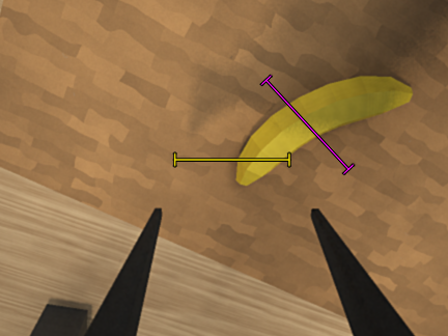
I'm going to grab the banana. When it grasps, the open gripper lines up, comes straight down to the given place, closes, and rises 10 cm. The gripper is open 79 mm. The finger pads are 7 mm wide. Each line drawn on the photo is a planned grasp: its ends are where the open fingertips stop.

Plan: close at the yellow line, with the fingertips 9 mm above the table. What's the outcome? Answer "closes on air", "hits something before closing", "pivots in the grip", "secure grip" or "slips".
slips
